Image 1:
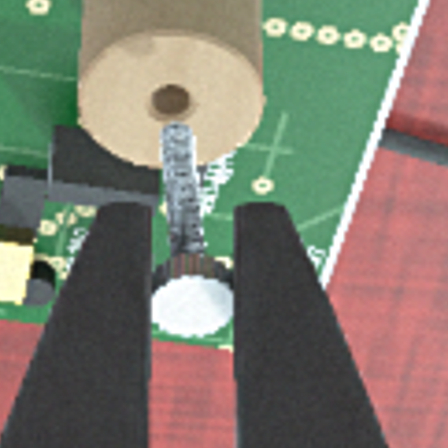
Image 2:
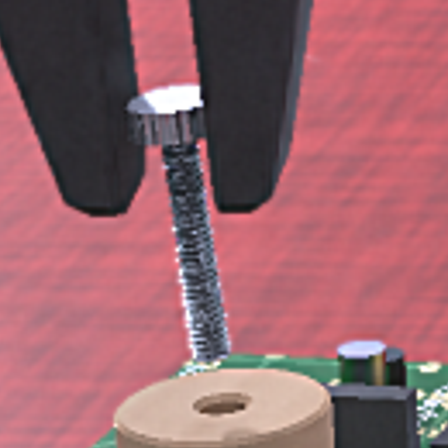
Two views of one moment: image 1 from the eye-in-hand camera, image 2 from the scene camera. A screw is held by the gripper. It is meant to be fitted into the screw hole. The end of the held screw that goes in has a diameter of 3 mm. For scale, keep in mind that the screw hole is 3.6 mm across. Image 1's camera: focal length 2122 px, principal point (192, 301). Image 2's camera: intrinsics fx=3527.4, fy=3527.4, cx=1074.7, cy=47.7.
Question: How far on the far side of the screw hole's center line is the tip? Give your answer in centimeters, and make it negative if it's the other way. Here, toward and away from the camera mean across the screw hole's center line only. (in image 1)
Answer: 0.00

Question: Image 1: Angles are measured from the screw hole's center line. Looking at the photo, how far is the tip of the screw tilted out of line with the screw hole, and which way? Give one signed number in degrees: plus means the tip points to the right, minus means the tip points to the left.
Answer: -4°

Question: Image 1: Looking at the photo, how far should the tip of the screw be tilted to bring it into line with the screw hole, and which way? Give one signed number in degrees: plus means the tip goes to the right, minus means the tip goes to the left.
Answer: 4°

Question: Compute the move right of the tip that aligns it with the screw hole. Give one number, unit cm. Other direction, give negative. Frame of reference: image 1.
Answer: -0.05

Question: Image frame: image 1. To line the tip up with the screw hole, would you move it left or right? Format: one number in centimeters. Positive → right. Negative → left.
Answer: -0.05

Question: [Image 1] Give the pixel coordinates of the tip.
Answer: (176, 133)

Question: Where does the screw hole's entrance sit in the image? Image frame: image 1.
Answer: (170, 104)

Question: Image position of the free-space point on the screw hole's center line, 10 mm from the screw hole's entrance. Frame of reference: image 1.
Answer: (170, 181)

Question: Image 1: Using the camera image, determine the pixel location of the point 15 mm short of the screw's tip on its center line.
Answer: (187, 254)

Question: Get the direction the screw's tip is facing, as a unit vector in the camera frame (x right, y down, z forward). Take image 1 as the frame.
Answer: [-0.07, -0.73, 0.68]

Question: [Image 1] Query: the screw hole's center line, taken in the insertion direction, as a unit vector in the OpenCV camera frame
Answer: [0.00, -0.73, 0.68]

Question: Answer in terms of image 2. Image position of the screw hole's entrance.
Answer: (222, 403)

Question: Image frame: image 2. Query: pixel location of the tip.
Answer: (212, 357)

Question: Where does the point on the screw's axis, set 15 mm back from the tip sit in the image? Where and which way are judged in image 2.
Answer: (184, 174)

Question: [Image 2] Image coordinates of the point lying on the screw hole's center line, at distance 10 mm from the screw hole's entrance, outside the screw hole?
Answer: (213, 282)

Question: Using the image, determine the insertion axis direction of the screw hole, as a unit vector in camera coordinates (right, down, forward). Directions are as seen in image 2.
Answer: [0.01, 0.96, 0.27]

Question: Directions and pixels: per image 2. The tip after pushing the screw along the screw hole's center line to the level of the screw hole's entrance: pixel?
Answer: (216, 403)

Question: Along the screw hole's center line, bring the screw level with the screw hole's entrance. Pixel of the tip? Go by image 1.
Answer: (176, 104)
